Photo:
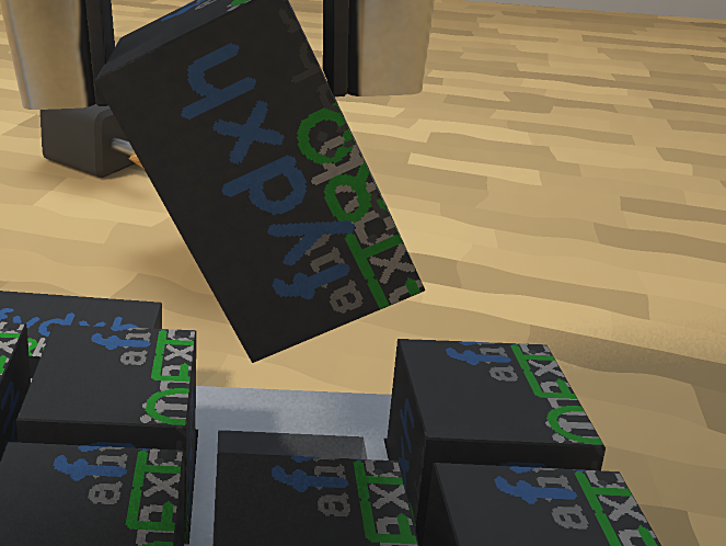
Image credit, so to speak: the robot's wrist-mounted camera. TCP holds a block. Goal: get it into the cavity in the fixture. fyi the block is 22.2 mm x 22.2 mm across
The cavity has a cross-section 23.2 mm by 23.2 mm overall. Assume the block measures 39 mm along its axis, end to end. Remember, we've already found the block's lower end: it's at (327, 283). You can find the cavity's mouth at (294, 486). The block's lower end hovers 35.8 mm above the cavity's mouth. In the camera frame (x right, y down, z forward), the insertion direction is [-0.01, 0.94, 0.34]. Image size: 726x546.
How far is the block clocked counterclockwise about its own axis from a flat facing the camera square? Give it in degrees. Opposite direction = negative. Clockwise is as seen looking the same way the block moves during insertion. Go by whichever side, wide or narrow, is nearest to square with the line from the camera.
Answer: -7
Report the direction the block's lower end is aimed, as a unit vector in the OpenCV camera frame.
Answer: [0.45, 0.86, 0.25]
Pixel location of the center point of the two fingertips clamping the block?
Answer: (220, 88)
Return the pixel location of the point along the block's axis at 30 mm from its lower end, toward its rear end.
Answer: (224, 83)
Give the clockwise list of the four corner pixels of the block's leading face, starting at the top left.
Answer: (248, 277), (391, 214), (426, 291), (252, 364)
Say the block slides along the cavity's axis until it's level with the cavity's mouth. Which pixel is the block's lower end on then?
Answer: (312, 501)
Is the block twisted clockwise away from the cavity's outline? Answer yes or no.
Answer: No
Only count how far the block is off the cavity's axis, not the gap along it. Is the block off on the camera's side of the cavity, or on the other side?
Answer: the camera's side
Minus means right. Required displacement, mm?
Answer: 3 mm
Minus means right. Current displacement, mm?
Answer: -3 mm
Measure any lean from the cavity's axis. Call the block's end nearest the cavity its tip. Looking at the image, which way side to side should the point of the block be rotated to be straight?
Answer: Left
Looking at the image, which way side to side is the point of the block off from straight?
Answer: Right
